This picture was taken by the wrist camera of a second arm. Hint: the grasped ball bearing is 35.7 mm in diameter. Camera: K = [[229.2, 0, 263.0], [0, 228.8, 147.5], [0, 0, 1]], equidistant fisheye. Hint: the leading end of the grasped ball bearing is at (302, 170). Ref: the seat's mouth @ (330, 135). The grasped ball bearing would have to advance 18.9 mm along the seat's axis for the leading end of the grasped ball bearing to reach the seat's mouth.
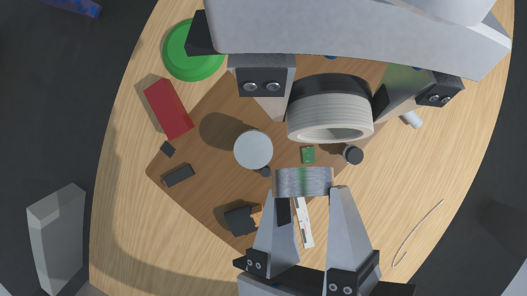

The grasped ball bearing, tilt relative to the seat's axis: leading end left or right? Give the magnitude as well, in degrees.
2° left

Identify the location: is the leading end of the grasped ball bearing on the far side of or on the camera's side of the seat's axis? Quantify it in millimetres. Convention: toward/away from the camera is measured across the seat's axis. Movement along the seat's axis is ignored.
Can't tell exactly from this view: somewhere between 0 mm and 12 mm to the far side. A closer look or another angle would help.

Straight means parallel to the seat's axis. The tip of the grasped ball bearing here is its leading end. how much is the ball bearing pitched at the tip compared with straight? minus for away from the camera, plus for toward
-2°

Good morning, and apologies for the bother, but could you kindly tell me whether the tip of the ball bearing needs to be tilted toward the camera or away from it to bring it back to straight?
Toward
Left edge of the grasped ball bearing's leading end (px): (272, 171)
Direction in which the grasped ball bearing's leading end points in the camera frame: [-0.02, -0.98, 0.19]
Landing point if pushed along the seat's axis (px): (301, 137)
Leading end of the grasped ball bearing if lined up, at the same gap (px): (331, 169)
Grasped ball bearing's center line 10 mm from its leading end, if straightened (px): (302, 187)
